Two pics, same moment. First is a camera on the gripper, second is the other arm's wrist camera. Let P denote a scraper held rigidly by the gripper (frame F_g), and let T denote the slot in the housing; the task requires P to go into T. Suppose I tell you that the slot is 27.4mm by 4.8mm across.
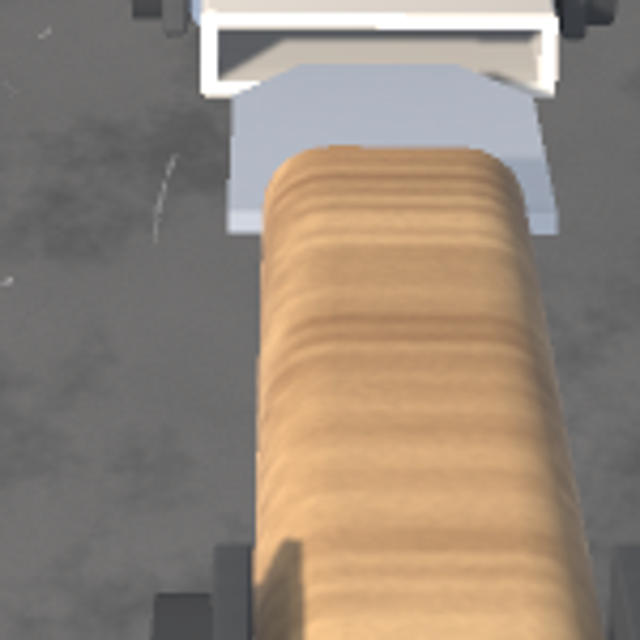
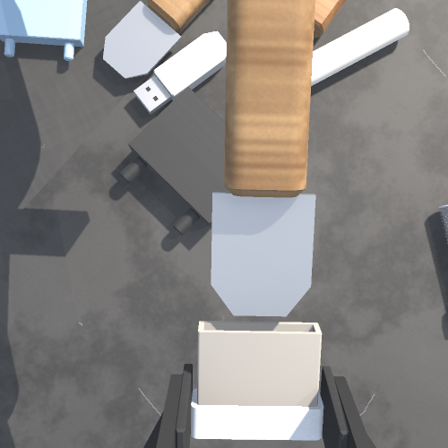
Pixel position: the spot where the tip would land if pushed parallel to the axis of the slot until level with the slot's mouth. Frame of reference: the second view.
(259, 327)
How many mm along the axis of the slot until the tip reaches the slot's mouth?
3.1 mm
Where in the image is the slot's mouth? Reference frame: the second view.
(259, 327)
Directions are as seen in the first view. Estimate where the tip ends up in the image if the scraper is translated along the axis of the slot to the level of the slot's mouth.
(379, 55)
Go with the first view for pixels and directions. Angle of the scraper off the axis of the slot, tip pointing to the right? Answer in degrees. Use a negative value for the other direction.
0
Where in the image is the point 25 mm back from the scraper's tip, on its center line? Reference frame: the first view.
(390, 191)
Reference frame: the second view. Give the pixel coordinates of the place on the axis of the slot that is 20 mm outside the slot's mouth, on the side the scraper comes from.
(262, 249)
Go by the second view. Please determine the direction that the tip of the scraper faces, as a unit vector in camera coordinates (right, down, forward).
[-0.03, 0.98, 0.22]
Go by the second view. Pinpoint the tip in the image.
(259, 315)
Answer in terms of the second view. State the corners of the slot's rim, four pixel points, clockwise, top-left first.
(204, 322), (313, 324), (315, 331), (203, 330)
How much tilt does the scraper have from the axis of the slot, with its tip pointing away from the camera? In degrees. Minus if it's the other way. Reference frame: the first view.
0
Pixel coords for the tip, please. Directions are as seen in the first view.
(380, 69)
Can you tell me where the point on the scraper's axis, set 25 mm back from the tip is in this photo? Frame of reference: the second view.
(263, 216)
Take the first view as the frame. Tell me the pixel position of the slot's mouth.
(379, 55)
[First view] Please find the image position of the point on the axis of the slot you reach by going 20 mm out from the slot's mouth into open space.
(386, 149)
